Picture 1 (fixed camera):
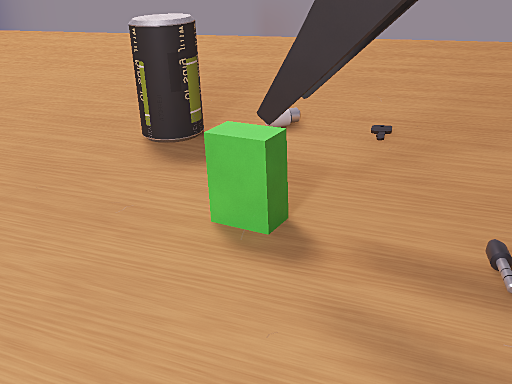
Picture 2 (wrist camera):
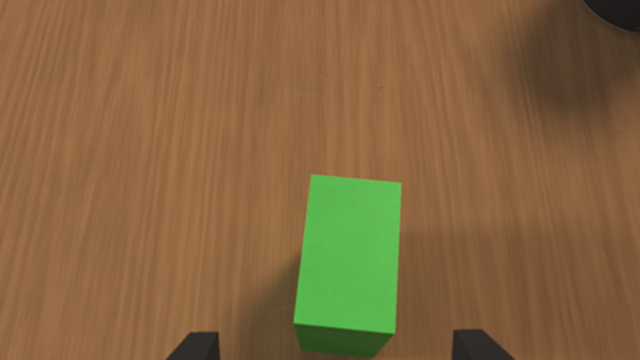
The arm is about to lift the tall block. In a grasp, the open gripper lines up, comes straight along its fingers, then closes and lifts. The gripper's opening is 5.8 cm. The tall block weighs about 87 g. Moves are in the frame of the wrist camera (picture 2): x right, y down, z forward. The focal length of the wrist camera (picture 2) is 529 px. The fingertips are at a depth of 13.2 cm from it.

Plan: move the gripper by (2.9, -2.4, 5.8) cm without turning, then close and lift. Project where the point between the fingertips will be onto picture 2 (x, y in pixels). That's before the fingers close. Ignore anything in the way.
(413, 229)

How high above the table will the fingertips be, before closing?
4.6 cm

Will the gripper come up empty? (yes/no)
yes

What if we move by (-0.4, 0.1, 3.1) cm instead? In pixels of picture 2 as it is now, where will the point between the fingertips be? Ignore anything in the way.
(318, 318)

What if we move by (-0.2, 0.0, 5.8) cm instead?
(324, 295)

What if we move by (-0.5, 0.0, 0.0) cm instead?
(316, 345)
